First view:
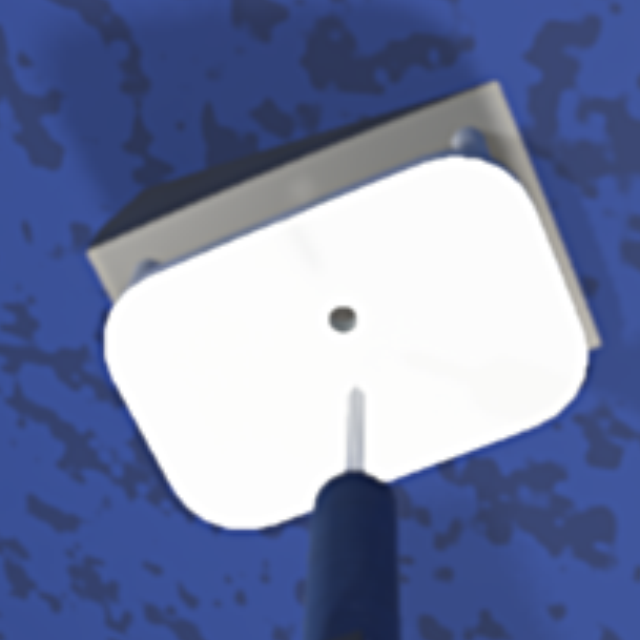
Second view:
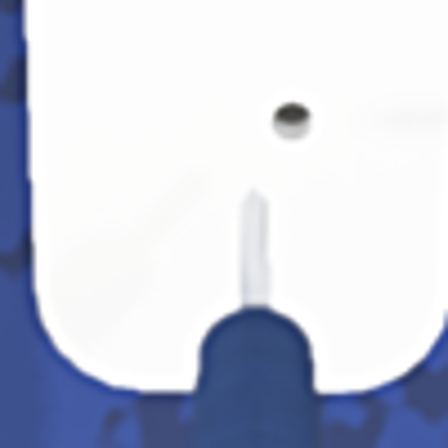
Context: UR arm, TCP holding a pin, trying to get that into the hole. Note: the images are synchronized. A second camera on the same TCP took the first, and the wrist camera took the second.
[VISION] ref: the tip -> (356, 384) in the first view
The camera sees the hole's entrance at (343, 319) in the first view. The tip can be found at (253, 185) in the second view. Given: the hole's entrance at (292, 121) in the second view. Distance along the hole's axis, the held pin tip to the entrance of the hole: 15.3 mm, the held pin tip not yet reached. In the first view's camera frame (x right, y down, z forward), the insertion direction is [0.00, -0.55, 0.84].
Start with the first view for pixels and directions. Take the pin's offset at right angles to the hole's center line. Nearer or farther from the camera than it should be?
farther

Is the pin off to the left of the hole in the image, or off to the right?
It's off to the right.

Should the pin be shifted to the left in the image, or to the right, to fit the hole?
It should be shifted to the left.

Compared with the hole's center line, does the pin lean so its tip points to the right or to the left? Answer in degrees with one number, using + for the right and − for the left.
0

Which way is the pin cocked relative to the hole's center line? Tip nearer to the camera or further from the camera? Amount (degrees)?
0°
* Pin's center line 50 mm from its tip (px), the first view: (353, 574)
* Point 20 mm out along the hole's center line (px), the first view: (341, 375)
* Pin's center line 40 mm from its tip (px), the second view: (256, 388)
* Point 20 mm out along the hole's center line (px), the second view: (295, 201)
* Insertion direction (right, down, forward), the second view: [0.00, -0.54, 0.84]
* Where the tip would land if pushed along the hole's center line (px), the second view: (254, 125)
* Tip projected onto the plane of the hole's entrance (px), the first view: (356, 341)

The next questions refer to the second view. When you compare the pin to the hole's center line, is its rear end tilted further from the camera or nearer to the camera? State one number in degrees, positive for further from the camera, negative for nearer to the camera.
0

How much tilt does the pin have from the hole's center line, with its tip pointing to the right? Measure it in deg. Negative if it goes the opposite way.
0
